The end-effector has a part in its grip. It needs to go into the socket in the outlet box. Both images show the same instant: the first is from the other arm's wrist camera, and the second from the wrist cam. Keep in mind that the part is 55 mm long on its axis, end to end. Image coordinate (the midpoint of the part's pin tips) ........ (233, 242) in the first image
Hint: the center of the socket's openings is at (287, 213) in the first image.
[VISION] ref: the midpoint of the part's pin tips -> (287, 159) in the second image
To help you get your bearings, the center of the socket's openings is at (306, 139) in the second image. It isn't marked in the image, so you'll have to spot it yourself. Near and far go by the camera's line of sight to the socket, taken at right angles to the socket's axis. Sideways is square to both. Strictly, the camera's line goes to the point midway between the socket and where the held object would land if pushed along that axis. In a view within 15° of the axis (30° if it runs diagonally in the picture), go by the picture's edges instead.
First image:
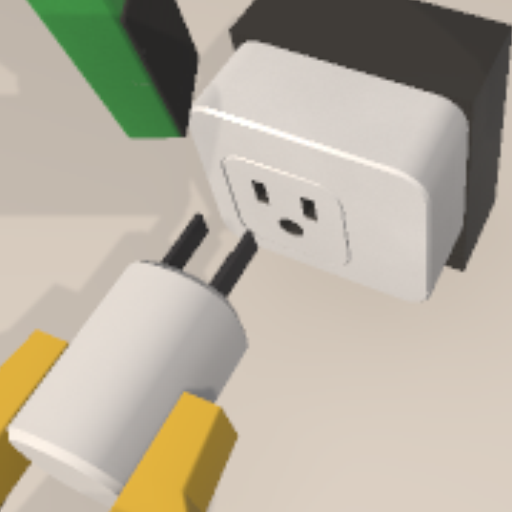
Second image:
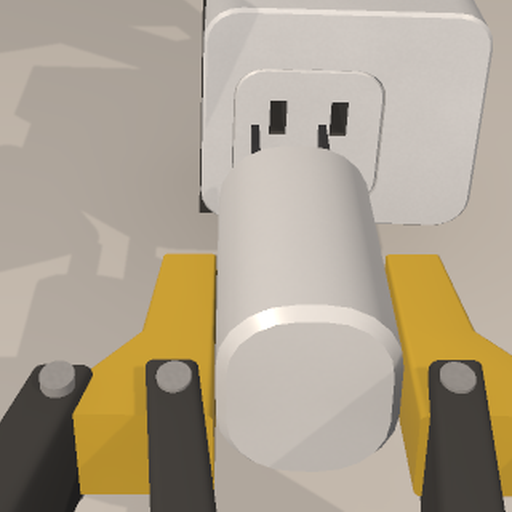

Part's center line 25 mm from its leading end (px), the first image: (169, 338)
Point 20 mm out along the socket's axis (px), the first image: (244, 282)
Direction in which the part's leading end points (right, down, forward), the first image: [0.38, -0.72, 0.58]
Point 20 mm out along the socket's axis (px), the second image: (314, 200)
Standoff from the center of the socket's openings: 14.3 mm
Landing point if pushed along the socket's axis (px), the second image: (284, 118)
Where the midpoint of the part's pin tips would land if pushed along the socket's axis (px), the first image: (265, 194)
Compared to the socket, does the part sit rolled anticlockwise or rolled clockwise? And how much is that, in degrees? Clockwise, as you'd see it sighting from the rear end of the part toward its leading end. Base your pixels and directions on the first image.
2° anticlockwise
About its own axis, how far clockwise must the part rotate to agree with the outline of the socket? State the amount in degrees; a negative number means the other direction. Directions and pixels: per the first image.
2
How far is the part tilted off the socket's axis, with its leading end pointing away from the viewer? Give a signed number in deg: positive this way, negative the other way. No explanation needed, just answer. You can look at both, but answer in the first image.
0
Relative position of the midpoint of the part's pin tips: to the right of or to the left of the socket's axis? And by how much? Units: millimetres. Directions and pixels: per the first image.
6.8 mm left
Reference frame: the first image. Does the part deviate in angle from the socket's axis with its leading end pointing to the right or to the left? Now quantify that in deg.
0°
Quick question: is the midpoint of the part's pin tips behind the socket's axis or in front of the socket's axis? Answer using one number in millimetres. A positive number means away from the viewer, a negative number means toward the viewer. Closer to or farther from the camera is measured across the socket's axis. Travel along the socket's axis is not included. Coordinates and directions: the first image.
-2.3
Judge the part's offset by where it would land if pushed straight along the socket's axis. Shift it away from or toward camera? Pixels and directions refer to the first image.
Away
